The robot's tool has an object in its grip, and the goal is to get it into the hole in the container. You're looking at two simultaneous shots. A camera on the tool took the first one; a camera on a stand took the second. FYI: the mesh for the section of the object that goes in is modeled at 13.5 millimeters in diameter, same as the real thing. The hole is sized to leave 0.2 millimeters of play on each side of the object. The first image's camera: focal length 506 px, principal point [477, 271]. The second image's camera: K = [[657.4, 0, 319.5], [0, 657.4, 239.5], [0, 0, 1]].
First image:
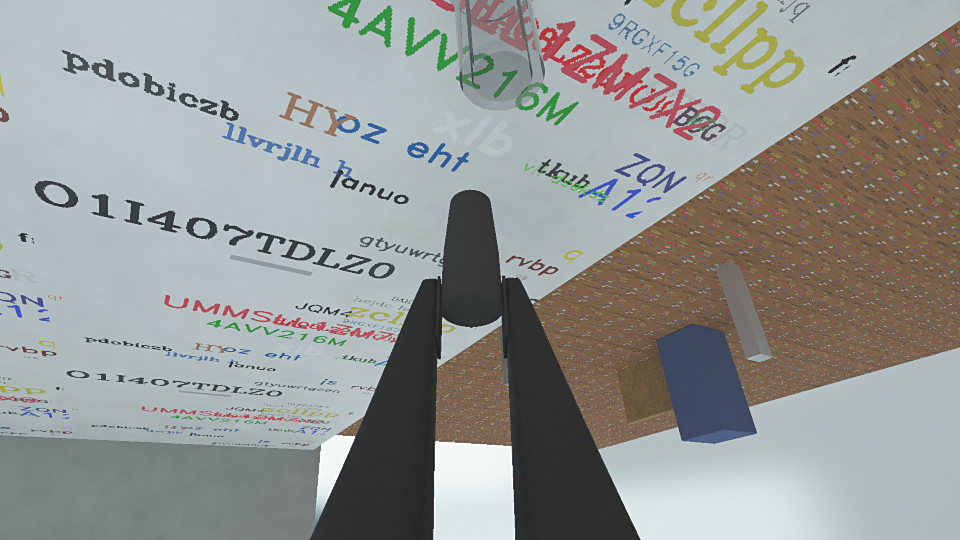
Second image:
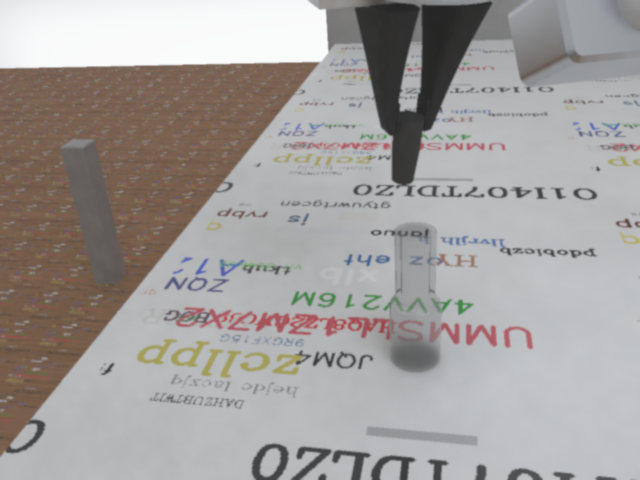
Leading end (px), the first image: [470, 204]
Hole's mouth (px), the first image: [502, 77]
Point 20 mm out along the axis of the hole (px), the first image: [510, 142]
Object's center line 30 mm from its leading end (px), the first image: [471, 298]
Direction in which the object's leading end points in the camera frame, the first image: [-0.02, -0.79, 0.61]
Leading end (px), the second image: [402, 179]
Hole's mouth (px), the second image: [415, 231]
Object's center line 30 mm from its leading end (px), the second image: [408, 123]
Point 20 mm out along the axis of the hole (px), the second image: [415, 191]
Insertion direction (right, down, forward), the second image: [0.07, 0.88, 0.47]
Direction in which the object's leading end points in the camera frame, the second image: [-0.03, 0.83, 0.56]
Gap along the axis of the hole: 13.5 mm
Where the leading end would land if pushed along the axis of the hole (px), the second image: [402, 204]
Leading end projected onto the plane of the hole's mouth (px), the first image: [467, 166]

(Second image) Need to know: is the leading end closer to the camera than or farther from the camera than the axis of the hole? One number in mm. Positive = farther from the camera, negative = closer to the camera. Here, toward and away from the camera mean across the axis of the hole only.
29.7

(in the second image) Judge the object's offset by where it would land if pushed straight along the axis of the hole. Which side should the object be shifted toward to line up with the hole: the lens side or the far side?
the lens side

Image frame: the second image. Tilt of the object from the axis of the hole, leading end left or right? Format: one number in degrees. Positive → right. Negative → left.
-6

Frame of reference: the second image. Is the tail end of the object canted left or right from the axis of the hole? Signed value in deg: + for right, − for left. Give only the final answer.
6

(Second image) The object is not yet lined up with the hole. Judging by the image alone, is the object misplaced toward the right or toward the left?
Toward the left

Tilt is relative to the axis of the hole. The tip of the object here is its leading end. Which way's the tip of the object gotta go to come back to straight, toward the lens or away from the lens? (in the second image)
Toward

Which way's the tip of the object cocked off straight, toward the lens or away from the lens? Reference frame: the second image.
Away

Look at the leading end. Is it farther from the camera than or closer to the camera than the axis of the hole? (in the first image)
Farther

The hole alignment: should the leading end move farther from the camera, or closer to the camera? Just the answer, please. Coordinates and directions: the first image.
Closer
